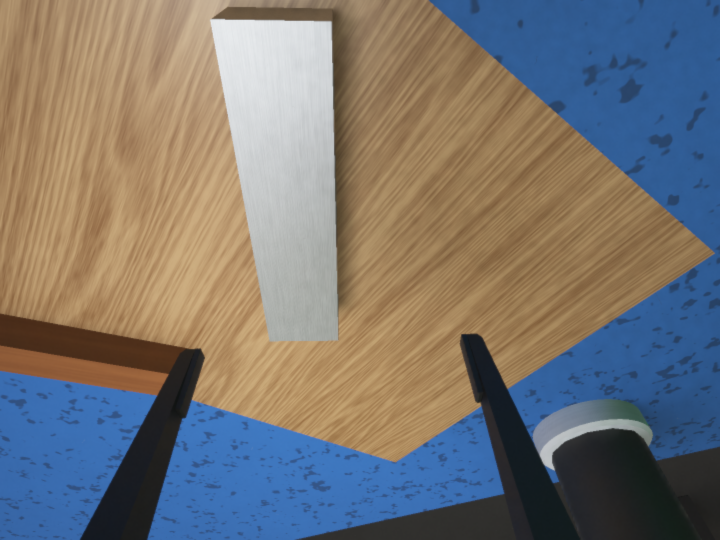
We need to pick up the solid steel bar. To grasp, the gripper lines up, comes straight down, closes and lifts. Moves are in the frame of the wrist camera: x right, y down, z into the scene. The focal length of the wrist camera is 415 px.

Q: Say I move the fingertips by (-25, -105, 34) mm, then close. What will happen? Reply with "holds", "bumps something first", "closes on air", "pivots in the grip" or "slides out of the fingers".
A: pivots in the grip

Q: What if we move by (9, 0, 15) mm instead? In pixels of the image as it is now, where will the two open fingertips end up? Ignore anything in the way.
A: (250, 342) and (476, 330)

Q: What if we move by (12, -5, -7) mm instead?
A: (240, 338) and (513, 323)

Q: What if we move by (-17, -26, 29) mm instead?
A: (185, 260) and (389, 249)

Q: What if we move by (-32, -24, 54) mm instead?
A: (176, 266) and (350, 256)

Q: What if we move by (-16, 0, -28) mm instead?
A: (78, 378) and (416, 360)

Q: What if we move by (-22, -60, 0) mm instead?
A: (122, 135) and (379, 120)

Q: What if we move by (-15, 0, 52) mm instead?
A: (214, 326) and (390, 317)
